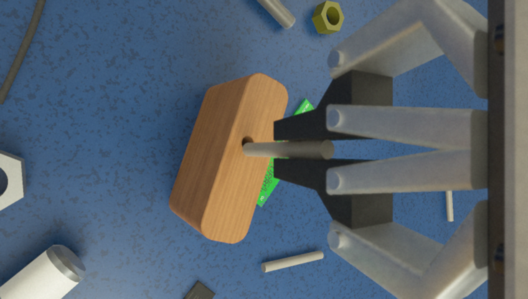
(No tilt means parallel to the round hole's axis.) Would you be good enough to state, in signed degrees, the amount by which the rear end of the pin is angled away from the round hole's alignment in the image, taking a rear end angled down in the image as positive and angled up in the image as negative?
-2.8°
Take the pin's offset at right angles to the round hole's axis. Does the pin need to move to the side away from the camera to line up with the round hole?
Yes
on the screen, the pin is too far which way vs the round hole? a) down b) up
a
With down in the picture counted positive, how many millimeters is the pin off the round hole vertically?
2.8 mm
